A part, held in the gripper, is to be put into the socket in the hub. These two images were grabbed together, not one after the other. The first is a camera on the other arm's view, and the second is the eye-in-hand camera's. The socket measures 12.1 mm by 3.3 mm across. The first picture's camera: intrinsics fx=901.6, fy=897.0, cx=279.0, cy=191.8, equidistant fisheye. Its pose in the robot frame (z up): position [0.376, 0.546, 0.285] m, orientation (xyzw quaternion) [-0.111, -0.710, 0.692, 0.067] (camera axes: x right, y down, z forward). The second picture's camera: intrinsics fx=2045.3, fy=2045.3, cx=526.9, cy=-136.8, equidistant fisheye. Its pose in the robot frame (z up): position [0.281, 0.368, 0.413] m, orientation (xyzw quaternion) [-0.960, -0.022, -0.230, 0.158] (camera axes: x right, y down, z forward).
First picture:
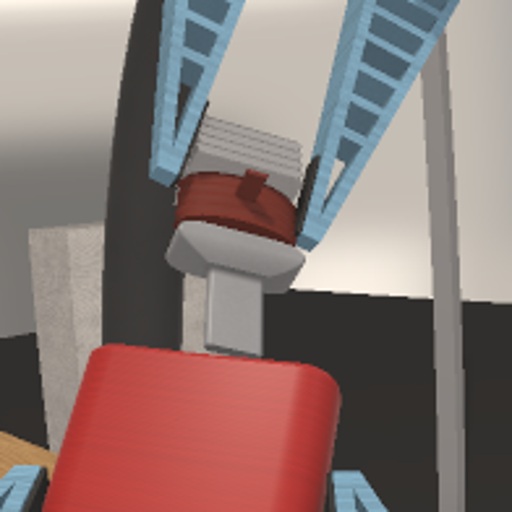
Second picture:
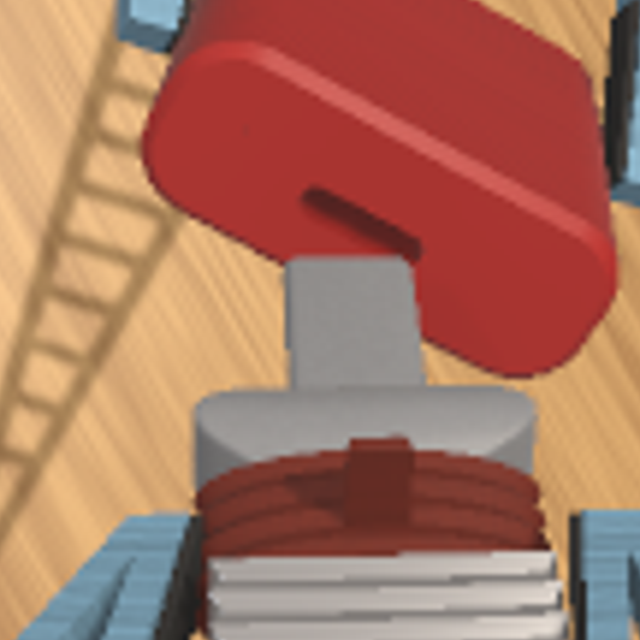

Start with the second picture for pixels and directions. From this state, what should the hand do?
Swing the part's back end 7.8° left and 10.7° toward the camera, pivoting on its tip. Roll it 27.9° clockwise, as seen from its back end. Move the part 1 mm right and 1 mm toward the camera. Then guide it straight in.
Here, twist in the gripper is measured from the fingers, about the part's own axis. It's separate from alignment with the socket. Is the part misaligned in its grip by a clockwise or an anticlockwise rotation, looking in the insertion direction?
Clockwise
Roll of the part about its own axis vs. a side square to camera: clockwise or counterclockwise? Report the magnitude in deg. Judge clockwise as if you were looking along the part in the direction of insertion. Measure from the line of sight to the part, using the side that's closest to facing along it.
5.3° clockwise
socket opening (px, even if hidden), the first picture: (222, 379)
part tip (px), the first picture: (232, 352)
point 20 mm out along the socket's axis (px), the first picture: (244, 284)
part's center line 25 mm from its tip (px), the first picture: (235, 250)
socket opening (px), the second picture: (360, 227)
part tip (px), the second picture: (346, 267)
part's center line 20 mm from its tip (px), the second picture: (361, 426)
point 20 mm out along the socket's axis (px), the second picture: (346, 337)
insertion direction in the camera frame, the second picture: [-0.02, -0.27, 0.96]
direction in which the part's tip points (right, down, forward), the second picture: [-0.13, -0.46, 0.88]
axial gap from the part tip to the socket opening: 6 mm
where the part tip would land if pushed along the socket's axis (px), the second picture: (351, 236)
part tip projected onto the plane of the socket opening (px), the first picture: (225, 382)
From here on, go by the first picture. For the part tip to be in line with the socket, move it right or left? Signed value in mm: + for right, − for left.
-1
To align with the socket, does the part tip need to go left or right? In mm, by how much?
1 mm left
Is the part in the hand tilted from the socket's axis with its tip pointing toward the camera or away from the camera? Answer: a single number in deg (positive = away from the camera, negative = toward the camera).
-9.8
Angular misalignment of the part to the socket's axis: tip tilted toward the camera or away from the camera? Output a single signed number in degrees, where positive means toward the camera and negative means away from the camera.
9.8
